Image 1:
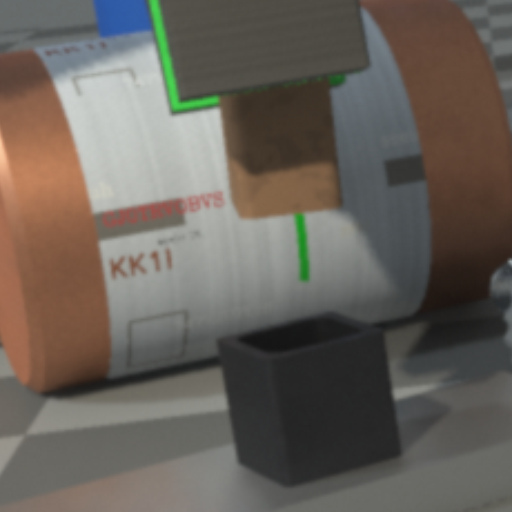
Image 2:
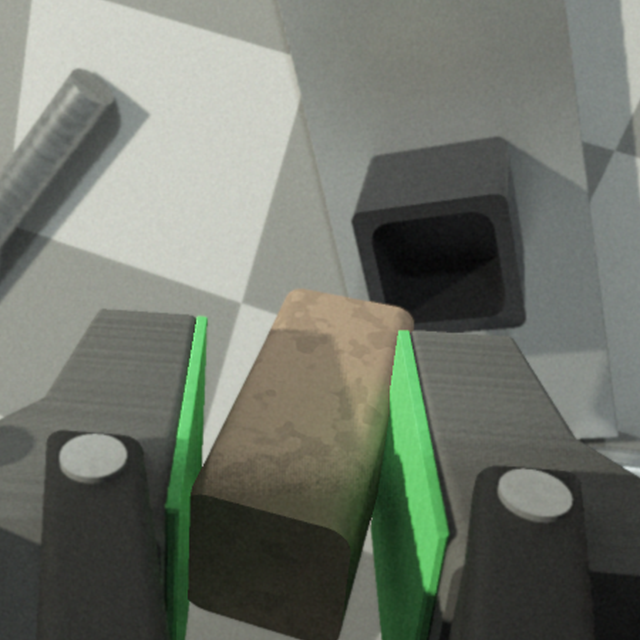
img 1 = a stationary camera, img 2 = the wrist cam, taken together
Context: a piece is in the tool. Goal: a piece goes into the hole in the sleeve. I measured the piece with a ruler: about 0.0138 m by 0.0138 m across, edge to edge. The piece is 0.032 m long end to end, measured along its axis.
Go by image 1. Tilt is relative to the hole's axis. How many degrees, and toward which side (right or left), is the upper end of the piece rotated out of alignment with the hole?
2° to the right

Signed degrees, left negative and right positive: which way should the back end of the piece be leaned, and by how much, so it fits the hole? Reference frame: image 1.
-2°

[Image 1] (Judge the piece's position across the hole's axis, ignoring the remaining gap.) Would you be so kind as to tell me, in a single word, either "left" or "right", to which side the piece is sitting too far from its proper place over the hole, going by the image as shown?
right

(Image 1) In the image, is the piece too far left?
No

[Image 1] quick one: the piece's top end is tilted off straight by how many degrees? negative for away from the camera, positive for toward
+4°

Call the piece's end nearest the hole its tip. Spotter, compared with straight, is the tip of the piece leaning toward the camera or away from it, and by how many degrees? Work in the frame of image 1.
Away from the camera, 4°

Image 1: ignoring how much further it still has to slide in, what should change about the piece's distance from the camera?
make it farther

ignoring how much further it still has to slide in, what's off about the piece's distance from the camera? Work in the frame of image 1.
it's too close

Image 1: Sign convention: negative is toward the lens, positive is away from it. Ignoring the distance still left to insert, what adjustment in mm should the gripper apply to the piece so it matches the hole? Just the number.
8.6
